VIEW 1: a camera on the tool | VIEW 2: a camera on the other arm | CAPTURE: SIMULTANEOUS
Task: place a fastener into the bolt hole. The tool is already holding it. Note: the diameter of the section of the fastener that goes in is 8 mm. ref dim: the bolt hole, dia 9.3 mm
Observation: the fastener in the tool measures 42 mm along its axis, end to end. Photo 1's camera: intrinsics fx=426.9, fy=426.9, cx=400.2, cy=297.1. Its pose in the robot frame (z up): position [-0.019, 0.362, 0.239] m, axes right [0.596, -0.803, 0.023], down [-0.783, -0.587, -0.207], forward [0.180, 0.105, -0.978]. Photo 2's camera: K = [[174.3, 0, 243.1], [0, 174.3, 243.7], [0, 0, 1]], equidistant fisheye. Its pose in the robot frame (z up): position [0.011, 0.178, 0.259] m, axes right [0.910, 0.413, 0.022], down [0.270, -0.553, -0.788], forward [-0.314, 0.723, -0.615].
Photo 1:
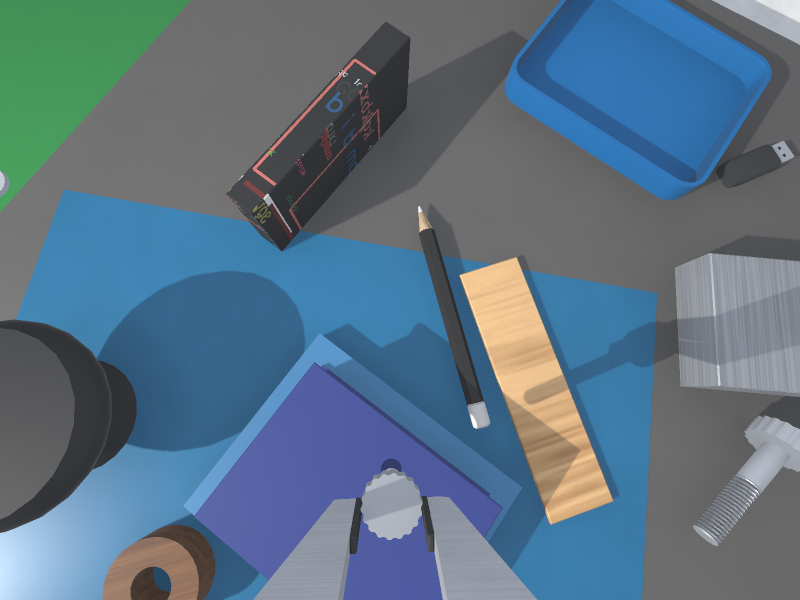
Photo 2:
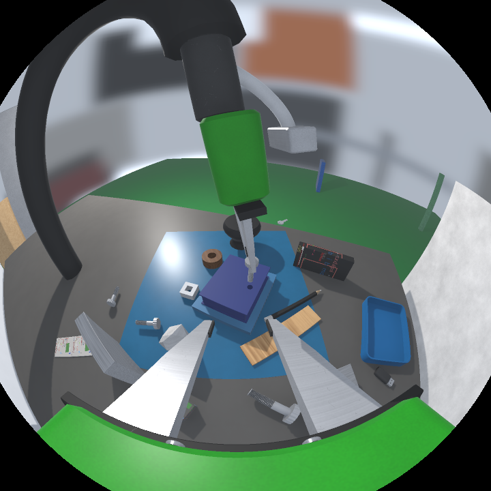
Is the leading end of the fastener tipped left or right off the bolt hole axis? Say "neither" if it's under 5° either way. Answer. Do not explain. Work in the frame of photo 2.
neither
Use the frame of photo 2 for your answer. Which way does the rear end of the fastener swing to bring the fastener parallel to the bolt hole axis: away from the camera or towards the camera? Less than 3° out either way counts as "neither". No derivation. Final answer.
neither
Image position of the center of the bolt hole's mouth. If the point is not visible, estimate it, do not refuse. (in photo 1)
(391, 469)
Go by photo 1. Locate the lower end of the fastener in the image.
(391, 477)
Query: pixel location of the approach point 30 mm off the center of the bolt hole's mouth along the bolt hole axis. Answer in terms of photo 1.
(391, 484)
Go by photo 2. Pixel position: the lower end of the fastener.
(250, 280)
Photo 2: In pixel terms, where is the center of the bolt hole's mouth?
(249, 287)
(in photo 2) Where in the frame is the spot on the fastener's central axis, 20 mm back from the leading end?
(251, 271)
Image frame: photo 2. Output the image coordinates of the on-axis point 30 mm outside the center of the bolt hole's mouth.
(250, 274)
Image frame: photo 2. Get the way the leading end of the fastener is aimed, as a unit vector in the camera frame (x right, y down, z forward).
[-0.02, 0.79, 0.62]
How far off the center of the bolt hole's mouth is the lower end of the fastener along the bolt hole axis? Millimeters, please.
16.6 mm
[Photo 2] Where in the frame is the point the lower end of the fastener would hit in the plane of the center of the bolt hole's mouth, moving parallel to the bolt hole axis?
(249, 287)
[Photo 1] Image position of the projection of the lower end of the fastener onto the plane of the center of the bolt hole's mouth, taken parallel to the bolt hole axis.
(391, 470)
